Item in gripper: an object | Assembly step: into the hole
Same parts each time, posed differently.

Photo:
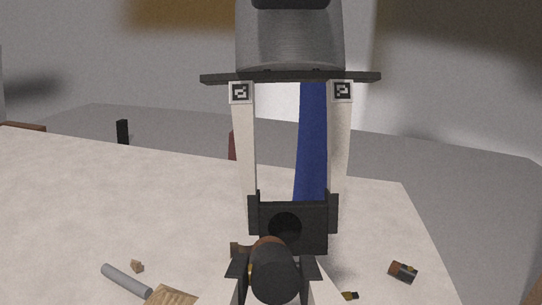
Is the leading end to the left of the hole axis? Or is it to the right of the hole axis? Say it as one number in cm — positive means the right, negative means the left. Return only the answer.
-1.05

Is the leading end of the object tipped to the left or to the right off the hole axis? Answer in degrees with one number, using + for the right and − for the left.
-6
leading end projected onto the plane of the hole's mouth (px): (270, 241)
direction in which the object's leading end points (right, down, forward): [-0.07, 0.02, 1.00]

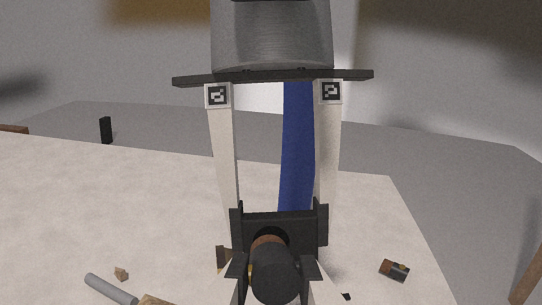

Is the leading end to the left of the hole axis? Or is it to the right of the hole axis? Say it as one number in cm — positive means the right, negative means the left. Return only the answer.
-0.19

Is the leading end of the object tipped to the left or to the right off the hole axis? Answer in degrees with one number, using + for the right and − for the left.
-4
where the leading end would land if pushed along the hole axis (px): (268, 247)
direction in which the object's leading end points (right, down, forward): [-0.09, -0.02, 1.00]

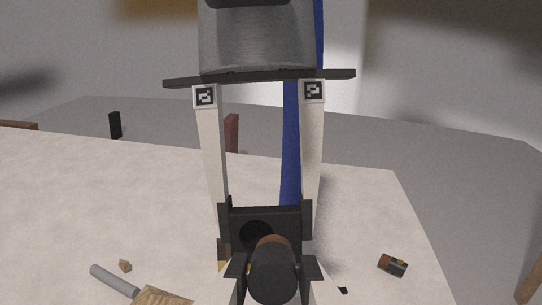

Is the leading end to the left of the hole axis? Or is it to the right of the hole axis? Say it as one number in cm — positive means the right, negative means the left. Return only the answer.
1.29

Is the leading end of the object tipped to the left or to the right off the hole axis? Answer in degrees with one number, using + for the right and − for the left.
0
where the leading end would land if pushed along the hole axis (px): (274, 241)
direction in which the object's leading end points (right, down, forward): [0.02, -0.02, 1.00]

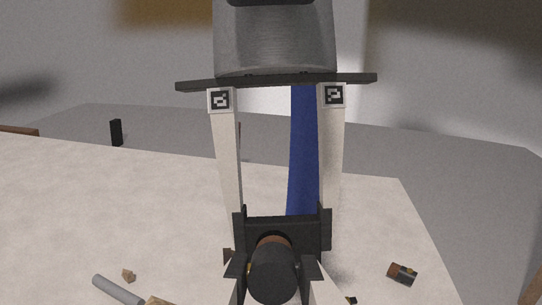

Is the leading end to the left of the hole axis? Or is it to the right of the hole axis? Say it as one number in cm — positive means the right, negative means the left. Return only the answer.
0.01

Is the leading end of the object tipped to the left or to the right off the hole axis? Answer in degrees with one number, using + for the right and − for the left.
0
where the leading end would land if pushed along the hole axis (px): (274, 248)
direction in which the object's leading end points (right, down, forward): [0.03, 0.00, 1.00]

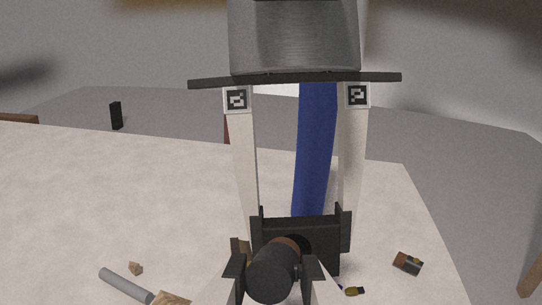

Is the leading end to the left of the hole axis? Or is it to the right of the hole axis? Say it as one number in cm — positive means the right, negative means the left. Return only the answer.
-0.69

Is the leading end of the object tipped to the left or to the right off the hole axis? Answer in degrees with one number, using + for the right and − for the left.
9
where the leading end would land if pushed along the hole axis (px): (282, 251)
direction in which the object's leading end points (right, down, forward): [0.19, 0.04, 0.98]

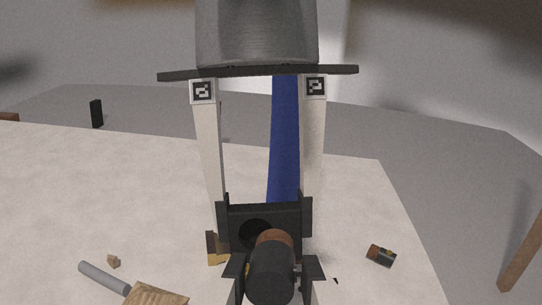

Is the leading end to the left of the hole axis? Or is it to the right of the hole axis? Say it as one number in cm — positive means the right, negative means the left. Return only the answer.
1.20

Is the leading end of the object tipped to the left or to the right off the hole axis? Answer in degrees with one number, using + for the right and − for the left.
7
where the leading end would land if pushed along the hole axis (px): (273, 235)
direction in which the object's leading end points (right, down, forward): [0.07, -0.20, 0.98]

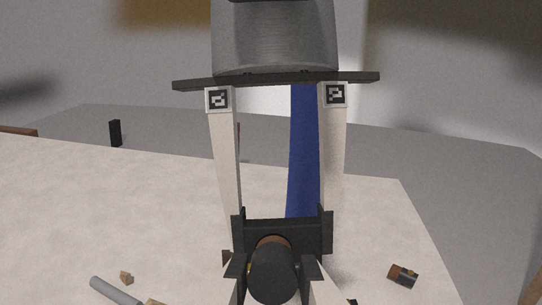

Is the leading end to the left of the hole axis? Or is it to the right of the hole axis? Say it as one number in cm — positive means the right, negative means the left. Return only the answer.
0.00

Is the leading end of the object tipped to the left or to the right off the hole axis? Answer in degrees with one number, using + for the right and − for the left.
0
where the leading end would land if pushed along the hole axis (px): (273, 251)
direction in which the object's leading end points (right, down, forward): [0.02, 0.01, 1.00]

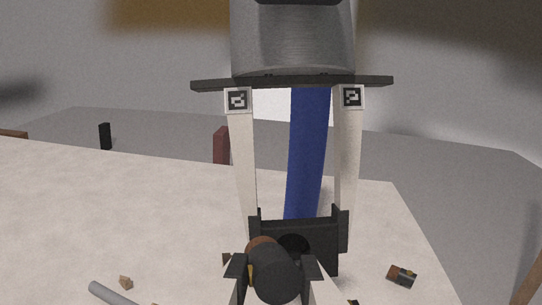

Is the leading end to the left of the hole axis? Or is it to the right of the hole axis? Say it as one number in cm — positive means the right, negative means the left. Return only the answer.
-1.93

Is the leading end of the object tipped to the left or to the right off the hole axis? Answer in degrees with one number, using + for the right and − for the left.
-10
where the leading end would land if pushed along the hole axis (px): (262, 250)
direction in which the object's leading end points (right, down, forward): [-0.20, 0.01, 0.98]
